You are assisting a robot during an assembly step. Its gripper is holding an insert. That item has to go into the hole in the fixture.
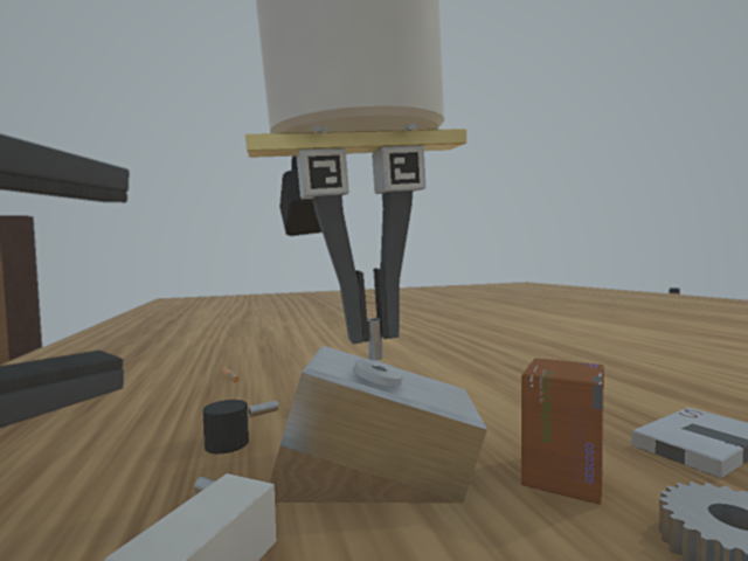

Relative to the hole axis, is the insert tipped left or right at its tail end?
Left
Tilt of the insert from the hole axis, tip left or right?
Right
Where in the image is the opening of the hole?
(379, 368)
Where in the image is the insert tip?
(376, 358)
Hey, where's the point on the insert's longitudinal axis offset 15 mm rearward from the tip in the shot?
(373, 323)
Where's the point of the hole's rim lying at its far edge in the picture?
(380, 366)
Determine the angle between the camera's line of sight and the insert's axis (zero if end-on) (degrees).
71 degrees
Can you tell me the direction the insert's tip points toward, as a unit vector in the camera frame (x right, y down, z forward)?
[0.07, 0.99, 0.15]
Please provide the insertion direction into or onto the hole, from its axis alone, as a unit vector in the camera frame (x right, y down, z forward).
[-0.29, 0.96, 0.07]
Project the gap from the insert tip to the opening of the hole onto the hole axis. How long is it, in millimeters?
3 mm
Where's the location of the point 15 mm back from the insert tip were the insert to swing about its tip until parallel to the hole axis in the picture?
(386, 324)
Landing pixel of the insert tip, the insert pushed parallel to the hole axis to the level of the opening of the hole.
(374, 365)
